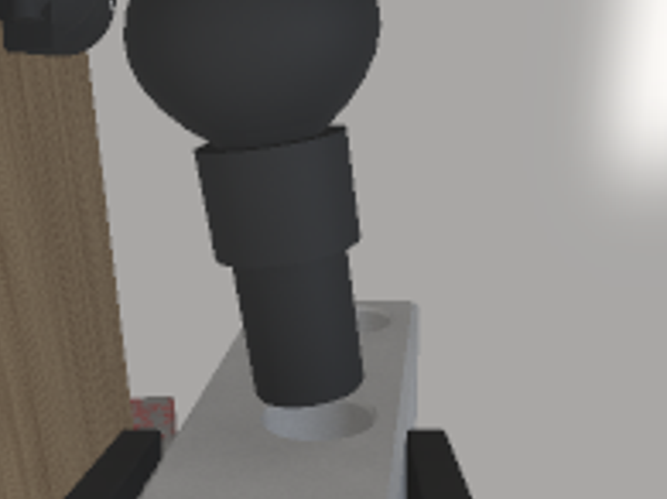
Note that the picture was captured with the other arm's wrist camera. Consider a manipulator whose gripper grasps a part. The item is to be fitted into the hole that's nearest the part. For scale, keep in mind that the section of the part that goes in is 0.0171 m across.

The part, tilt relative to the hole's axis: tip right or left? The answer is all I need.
Right

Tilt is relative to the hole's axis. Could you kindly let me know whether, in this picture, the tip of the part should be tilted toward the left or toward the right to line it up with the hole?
The tip should be tilted toward the left.

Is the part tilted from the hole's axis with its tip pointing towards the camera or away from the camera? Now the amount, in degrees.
Towards, 1°

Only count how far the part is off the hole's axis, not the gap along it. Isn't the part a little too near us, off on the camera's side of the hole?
Yes

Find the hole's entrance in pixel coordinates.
(319, 416)

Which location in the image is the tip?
(310, 387)

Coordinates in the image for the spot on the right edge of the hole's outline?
(373, 414)

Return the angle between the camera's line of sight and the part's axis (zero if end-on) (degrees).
70°

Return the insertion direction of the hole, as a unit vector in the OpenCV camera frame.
[0.02, 0.88, 0.47]

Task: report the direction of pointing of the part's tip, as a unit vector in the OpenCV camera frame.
[0.14, 0.88, 0.45]

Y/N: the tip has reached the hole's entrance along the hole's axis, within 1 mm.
No

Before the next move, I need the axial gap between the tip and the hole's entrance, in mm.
6 mm

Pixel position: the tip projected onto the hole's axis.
(318, 382)

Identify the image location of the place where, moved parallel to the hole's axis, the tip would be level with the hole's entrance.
(311, 421)
